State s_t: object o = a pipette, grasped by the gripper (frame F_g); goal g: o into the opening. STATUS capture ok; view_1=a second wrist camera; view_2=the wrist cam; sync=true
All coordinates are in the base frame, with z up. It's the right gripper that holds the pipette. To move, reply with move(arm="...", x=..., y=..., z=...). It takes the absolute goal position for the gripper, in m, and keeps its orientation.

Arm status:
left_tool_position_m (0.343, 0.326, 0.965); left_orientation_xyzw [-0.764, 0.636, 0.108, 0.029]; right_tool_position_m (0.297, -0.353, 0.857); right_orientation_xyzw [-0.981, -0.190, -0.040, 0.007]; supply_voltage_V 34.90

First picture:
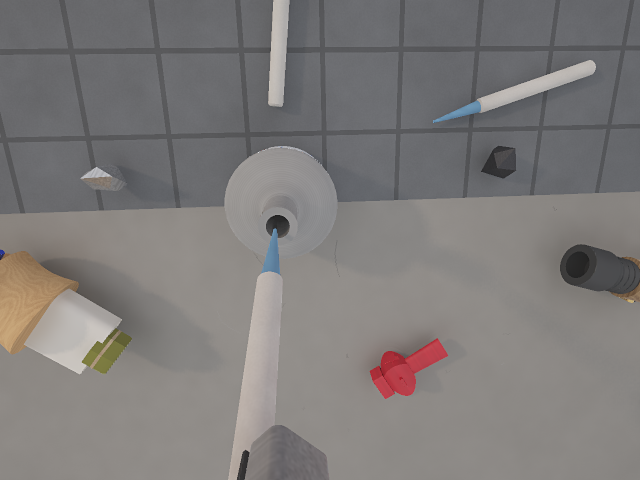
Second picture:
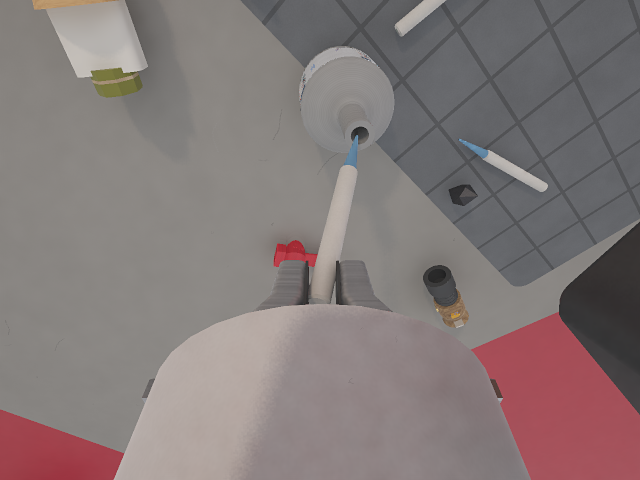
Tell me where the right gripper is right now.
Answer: (0.297, -0.353, 0.857)
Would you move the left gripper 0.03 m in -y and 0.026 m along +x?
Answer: move(arm="left", x=0.369, y=0.296, z=0.965)
